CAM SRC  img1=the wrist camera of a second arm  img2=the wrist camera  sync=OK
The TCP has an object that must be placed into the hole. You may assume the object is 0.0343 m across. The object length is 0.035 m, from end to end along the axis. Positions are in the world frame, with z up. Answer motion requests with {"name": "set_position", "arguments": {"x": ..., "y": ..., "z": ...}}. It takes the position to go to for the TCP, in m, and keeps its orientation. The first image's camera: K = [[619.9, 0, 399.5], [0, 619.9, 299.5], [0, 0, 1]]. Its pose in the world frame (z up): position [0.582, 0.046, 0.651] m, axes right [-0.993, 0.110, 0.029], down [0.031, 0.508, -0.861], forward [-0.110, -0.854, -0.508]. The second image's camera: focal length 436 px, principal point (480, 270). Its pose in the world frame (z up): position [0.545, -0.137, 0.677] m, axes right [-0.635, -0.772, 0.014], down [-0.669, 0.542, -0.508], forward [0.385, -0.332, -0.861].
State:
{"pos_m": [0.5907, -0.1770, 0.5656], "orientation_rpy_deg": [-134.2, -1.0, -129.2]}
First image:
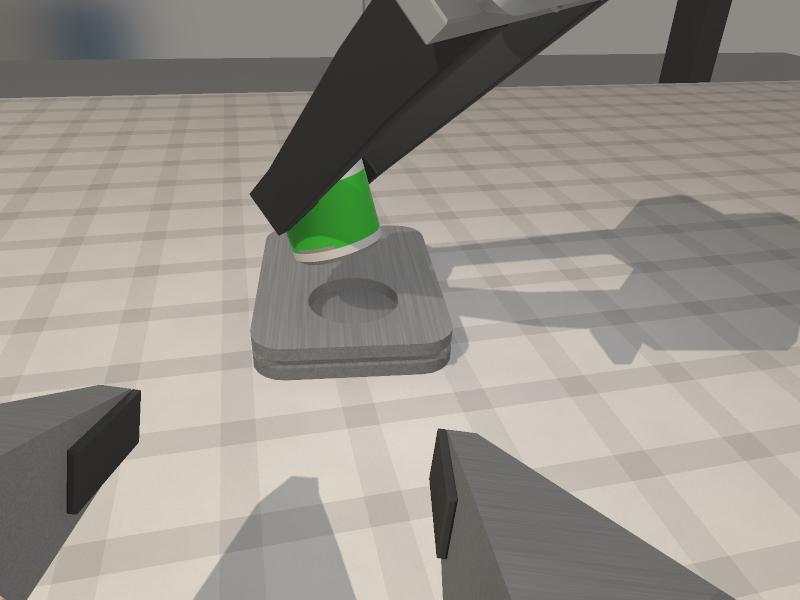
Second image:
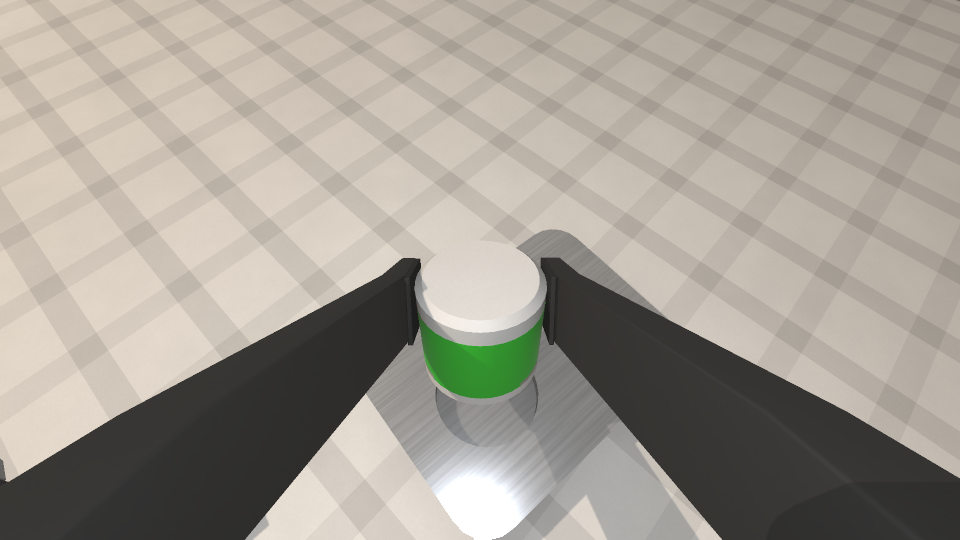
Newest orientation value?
[-134.2, -1.0, -129.2]

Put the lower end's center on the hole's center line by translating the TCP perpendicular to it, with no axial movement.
{"name": "set_position", "arguments": {"x": 0.5857, "y": -0.1759, "z": 0.5656}}

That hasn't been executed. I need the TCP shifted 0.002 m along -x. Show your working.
Now at [0.5907, -0.1770, 0.5656]
Move by [-0.0020, 0.0000, 0.0000]
x: 0.5907 - 0.0020 = 0.5887
y: -0.1770 + 0.0000 = -0.1770
z: 0.5656 + 0.0000 = 0.5656
Final answer: {"name": "set_position", "arguments": {"x": 0.5887, "y": -0.1770, "z": 0.5656}}
